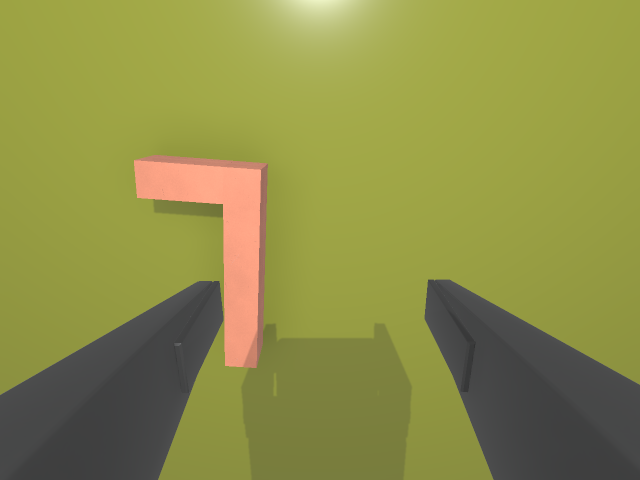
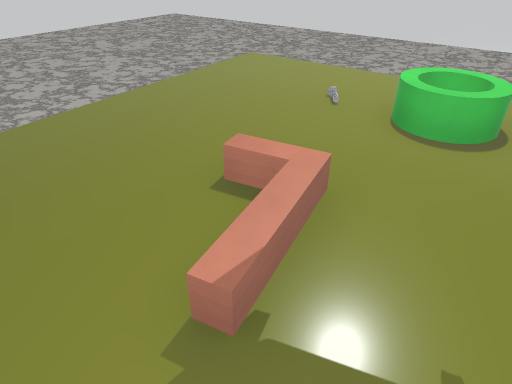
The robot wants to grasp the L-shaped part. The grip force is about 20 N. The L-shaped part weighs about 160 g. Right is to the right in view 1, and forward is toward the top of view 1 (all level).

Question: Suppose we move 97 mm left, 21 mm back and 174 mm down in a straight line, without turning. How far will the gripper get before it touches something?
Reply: About 159 mm
